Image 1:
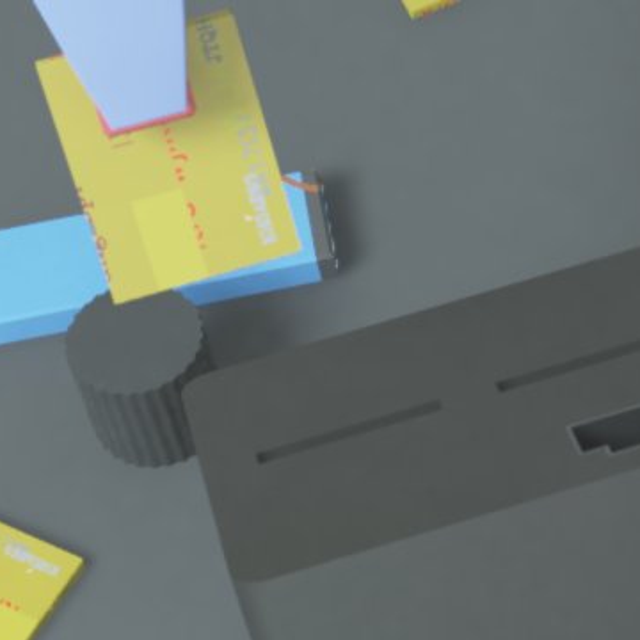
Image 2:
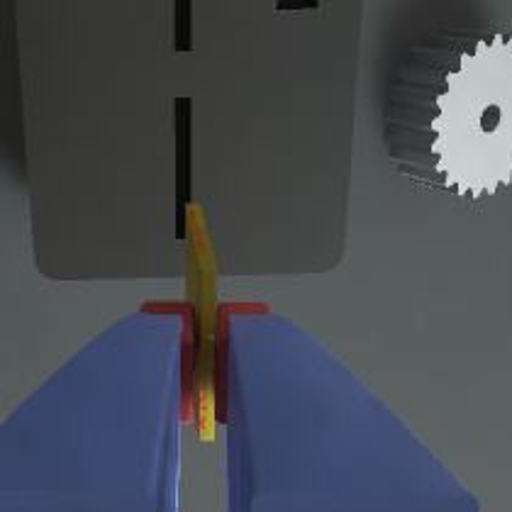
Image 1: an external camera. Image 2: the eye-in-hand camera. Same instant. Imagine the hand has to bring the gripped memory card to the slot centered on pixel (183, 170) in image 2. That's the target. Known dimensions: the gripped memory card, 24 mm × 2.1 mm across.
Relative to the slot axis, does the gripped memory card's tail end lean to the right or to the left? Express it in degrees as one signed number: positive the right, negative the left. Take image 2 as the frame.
-1.6
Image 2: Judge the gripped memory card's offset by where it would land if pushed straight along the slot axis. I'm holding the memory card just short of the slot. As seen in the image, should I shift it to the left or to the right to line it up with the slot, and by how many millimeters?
To the right, 0.9 mm
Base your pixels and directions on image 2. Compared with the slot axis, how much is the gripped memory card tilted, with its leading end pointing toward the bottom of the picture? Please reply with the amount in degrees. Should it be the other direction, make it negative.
0.0
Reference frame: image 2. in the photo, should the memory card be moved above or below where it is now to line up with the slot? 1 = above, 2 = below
1
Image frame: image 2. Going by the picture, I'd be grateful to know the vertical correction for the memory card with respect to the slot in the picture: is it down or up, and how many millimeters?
Up, 11.3 mm
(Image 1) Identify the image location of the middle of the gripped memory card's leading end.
(208, 275)
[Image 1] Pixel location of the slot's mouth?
(349, 431)
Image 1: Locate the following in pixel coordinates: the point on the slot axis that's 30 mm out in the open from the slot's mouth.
(289, 226)
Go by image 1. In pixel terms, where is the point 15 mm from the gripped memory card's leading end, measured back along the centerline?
(174, 166)
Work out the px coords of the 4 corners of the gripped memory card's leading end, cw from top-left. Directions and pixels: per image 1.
(114, 298), (300, 245), (302, 251), (115, 305)
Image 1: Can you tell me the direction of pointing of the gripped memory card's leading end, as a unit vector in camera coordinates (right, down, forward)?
[0.18, 0.82, 0.55]
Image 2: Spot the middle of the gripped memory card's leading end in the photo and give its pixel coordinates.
(191, 278)
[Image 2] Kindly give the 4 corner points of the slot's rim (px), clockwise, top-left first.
(174, 97), (191, 97), (191, 238), (175, 239)
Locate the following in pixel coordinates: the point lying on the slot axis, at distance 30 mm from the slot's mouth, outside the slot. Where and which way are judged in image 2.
(199, 214)
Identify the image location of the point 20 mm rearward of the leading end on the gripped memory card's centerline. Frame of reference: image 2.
(200, 324)
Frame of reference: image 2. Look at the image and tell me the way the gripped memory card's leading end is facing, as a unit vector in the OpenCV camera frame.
[-0.06, -0.44, 0.90]
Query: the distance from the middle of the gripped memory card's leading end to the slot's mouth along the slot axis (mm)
26.3
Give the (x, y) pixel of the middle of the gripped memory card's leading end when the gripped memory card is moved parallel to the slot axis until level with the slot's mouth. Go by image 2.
(178, 233)
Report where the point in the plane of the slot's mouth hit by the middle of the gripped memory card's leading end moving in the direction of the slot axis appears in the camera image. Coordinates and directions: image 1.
(264, 453)
